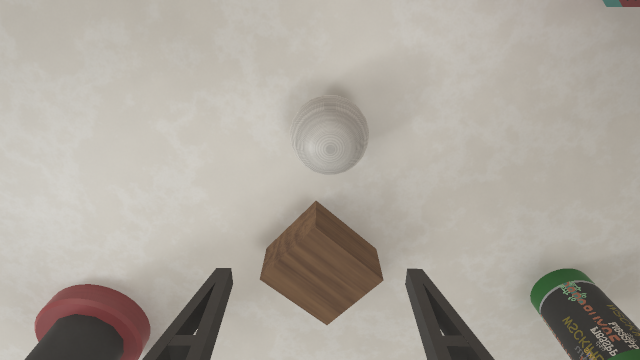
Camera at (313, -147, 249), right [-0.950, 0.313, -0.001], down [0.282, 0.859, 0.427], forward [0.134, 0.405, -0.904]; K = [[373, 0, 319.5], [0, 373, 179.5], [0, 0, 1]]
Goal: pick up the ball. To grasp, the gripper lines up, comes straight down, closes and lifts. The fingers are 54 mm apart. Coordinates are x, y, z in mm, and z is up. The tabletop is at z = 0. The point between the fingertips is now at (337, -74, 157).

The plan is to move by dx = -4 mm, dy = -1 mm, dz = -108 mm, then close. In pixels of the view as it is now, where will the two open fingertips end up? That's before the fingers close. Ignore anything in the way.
(278, 148) and (373, 149)

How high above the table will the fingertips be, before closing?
49 mm

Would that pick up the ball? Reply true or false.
false

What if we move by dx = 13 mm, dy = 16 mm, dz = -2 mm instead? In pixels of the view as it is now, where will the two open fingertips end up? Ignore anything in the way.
(217, 316) and (376, 316)

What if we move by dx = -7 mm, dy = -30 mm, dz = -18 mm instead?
(227, 162) and (396, 163)

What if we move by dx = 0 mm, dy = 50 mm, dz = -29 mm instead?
(293, 318) and (417, 318)

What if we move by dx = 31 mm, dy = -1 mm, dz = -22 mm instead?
(166, 256) and (310, 257)
